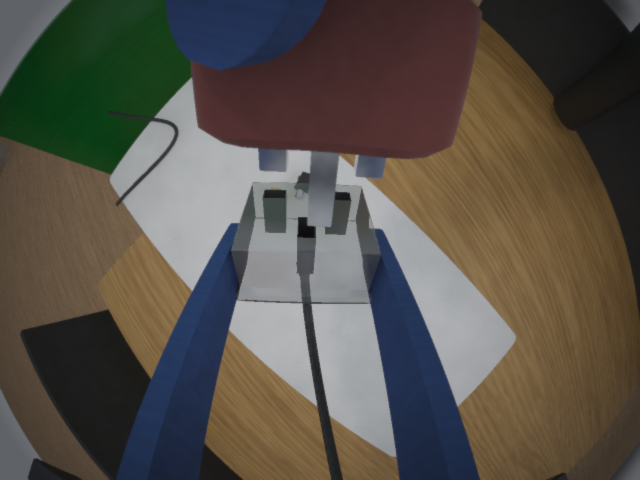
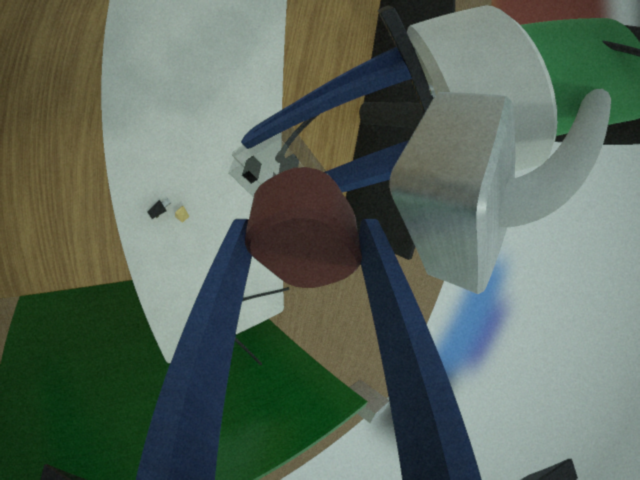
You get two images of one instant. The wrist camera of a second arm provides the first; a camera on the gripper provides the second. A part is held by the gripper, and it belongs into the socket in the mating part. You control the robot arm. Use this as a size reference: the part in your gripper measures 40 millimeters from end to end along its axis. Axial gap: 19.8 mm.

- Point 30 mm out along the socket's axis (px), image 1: (311, 116)
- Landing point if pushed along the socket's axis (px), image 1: (314, 258)
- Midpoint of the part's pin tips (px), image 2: (305, 185)

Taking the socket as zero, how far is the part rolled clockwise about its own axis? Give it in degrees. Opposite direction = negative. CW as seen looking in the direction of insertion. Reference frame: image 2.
3

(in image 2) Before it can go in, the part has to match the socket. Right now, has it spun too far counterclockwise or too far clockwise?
clockwise
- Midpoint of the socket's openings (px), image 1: (306, 211)
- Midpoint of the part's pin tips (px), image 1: (320, 192)
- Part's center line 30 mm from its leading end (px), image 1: (332, 37)

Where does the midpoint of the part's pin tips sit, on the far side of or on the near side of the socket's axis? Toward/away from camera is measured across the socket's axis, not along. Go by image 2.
Near side

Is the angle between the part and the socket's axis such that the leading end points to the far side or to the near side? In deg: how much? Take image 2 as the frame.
0°
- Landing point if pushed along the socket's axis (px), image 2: (305, 161)
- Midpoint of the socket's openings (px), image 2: (276, 182)
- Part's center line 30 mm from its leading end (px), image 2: (305, 236)

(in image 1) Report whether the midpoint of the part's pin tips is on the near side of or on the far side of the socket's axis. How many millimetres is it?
Near side, 20 mm

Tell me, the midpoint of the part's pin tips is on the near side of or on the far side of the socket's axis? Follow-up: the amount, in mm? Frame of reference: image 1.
Near side, 20 mm
